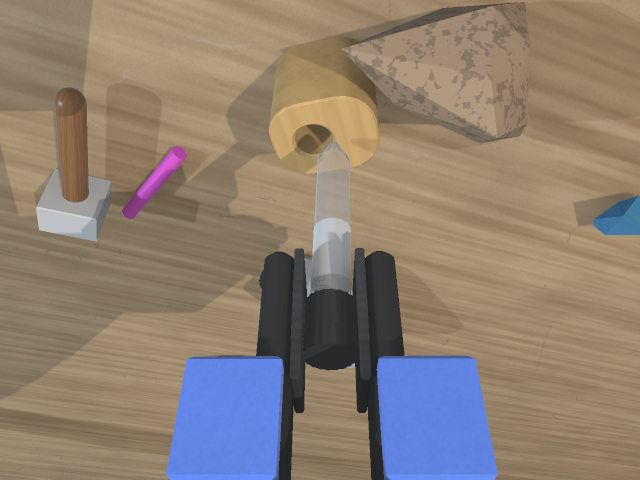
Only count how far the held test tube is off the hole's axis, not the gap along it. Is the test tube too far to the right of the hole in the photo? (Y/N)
Y

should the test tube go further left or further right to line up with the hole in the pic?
further left

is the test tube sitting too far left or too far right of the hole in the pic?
too far right

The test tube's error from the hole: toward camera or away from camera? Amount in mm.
Toward camera, 2.1 mm.

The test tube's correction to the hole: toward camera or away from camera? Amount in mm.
Away from camera, 2.1 mm.

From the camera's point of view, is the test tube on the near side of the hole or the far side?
The near side.

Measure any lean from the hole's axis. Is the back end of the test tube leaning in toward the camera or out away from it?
toward

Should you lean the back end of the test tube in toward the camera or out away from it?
away
